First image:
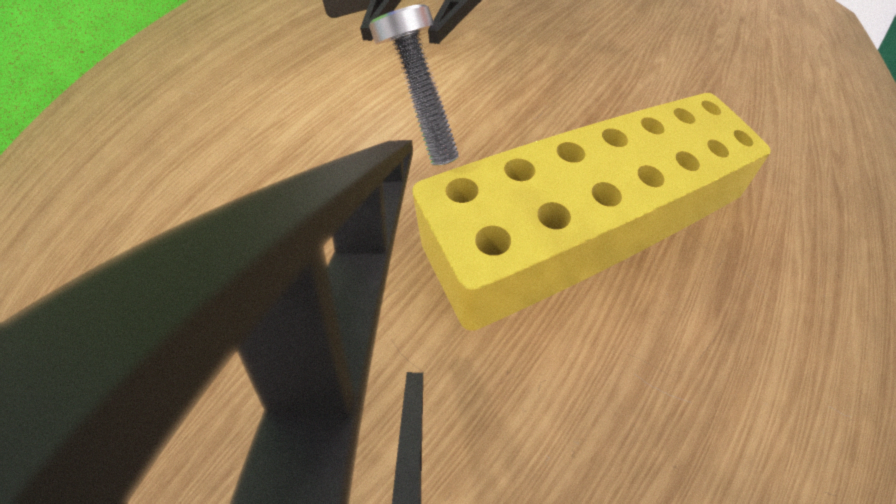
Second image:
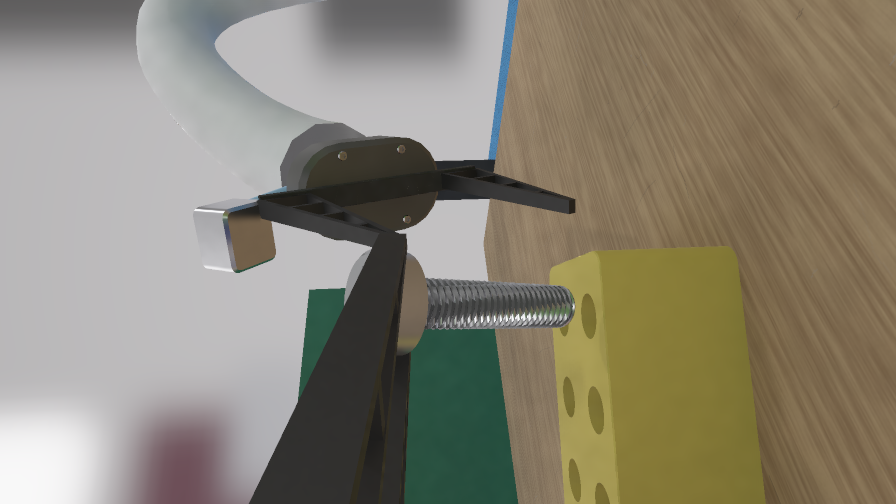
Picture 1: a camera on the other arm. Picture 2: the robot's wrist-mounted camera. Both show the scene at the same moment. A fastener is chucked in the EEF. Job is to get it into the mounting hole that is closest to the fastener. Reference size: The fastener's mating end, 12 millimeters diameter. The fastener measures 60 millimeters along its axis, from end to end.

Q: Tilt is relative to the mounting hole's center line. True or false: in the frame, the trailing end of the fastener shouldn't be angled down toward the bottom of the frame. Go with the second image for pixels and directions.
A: False

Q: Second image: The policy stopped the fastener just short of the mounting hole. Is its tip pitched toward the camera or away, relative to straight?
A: Its tip is pitched away from the camera.

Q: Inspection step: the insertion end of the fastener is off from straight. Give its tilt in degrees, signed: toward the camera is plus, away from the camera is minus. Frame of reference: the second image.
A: -32°

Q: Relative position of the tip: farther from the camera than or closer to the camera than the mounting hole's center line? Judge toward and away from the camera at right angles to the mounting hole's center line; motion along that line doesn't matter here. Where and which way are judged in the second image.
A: Closer

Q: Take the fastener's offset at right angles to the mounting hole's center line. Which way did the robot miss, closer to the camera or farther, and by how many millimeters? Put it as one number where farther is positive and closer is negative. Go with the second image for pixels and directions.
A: -8.3 mm
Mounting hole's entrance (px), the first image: (462, 190)
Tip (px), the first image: (445, 160)
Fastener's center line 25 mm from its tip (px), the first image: (426, 100)
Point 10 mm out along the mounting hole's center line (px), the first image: (461, 173)
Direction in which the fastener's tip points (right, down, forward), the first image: [0.29, 0.84, 0.46]
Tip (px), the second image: (559, 306)
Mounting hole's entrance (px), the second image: (588, 316)
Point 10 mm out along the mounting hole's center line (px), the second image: (554, 317)
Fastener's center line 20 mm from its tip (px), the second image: (505, 305)
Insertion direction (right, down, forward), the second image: [1.00, -0.04, 0.07]
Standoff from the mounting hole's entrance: 10.6 mm
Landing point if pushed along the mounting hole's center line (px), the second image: (597, 304)
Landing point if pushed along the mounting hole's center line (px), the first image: (446, 178)

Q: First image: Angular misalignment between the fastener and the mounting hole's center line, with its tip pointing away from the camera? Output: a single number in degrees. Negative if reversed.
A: -29
